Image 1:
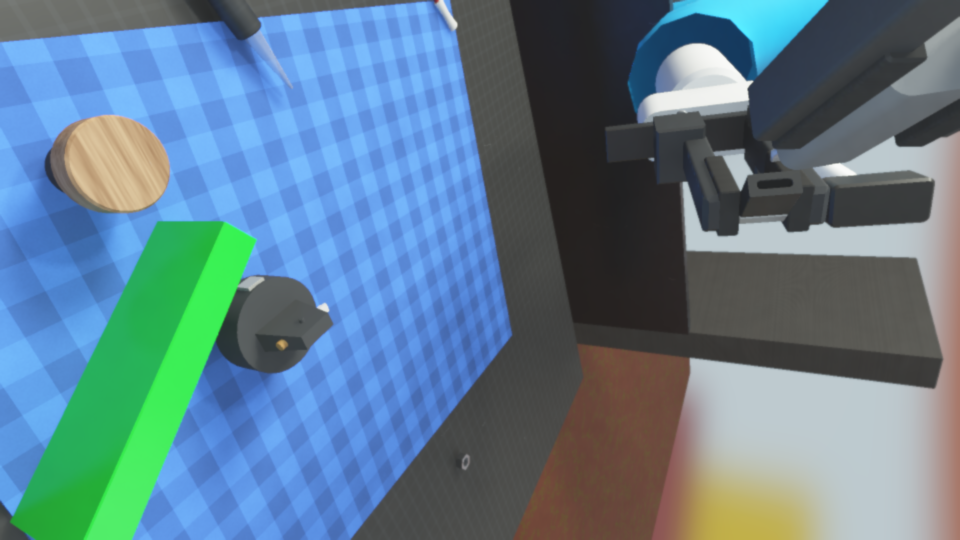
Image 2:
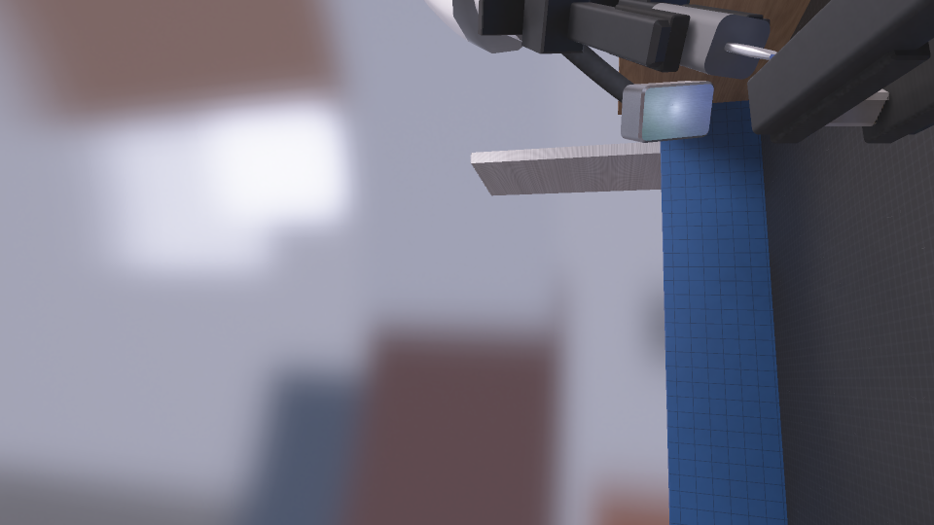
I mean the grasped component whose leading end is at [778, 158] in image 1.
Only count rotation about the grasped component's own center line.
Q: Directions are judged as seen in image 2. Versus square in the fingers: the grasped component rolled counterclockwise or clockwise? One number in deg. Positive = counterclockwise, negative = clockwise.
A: -7.9
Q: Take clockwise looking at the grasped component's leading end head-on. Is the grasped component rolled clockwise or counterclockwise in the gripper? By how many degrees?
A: clockwise, 7.9 deg
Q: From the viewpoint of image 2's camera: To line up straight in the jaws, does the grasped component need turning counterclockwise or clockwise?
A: counterclockwise
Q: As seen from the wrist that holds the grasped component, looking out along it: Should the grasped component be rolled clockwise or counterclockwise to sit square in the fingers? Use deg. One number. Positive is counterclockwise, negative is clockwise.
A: -7.9
